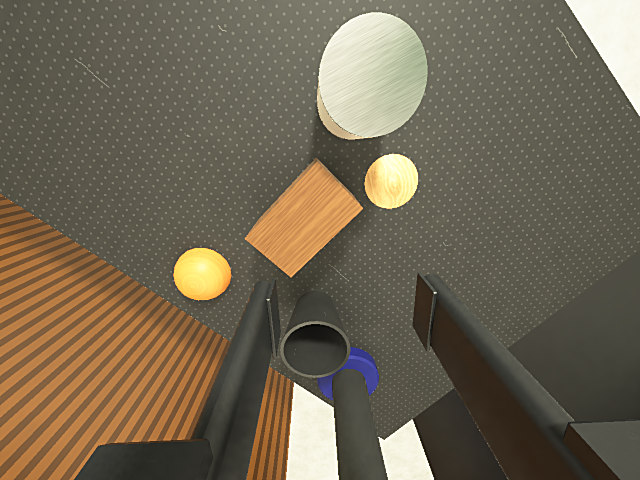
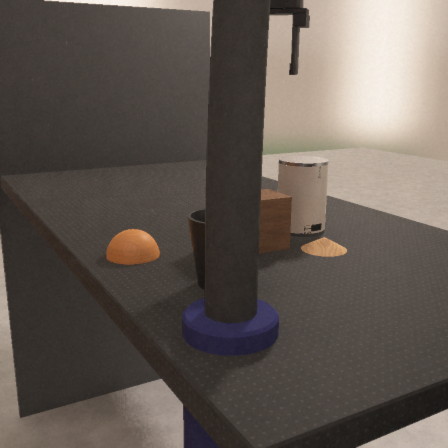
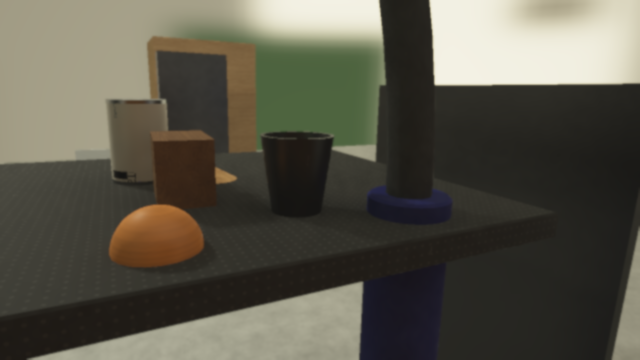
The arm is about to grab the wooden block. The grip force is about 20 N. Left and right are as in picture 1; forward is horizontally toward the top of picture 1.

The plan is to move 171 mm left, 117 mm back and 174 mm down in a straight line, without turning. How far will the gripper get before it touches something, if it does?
All the way
